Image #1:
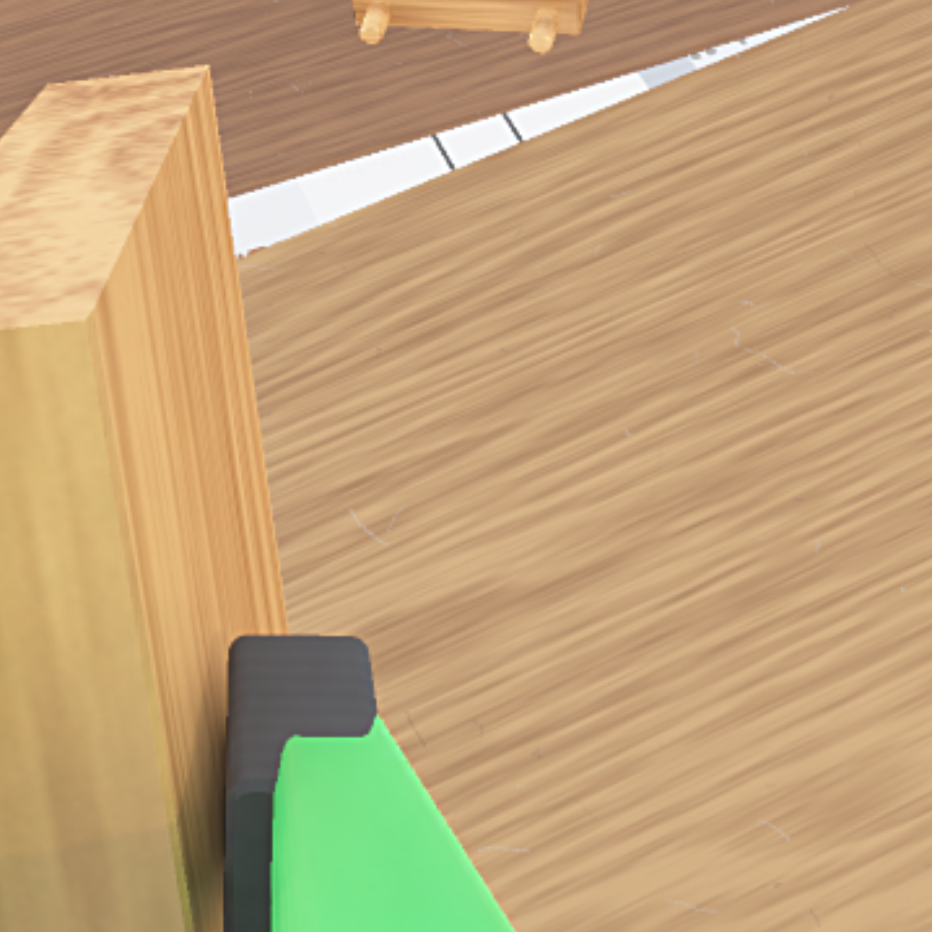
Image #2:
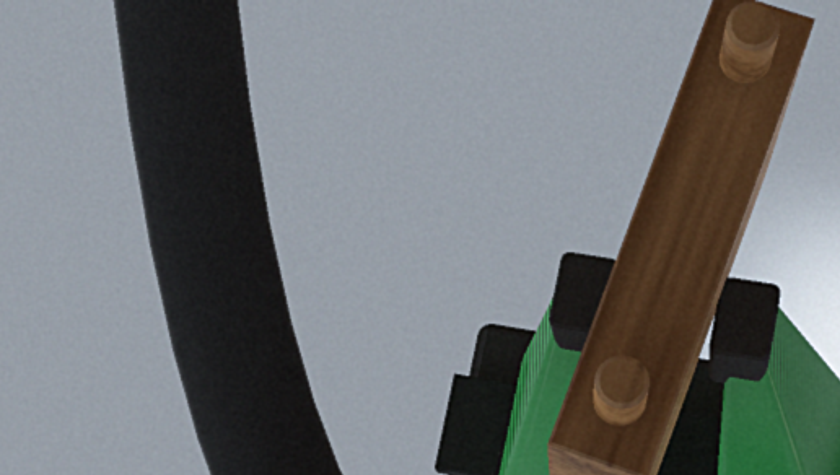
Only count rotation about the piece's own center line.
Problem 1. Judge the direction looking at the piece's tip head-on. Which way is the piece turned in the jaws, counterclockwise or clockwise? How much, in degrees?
clockwise, 9.1°
